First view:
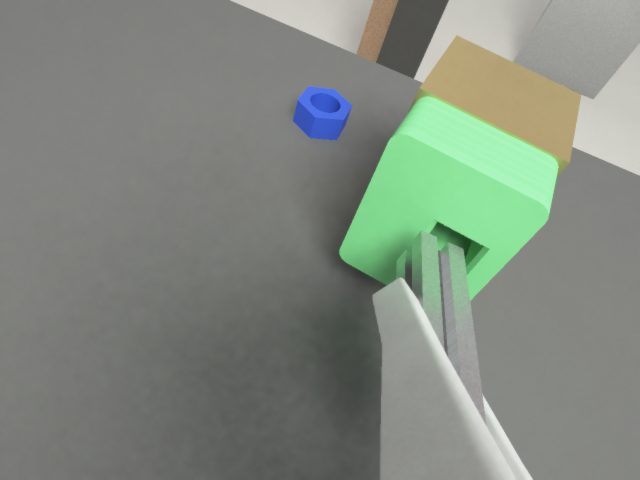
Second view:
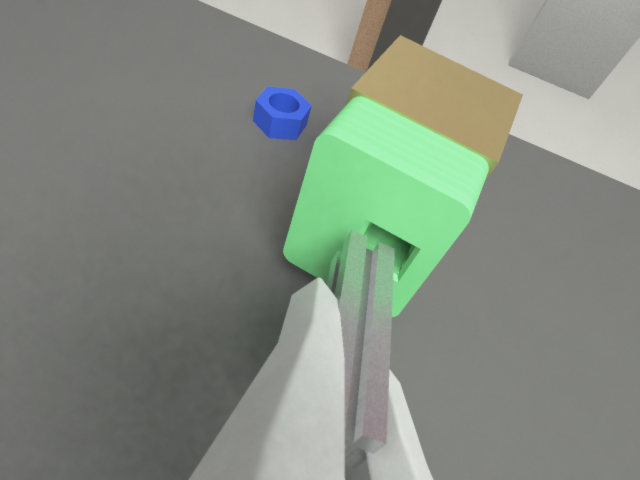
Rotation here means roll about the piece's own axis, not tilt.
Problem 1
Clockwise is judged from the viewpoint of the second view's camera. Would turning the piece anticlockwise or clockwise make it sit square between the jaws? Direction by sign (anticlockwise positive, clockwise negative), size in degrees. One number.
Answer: -27
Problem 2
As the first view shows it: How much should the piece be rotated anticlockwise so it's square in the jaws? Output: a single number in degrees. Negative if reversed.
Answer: -27
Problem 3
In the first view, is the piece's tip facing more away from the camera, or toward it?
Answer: Away
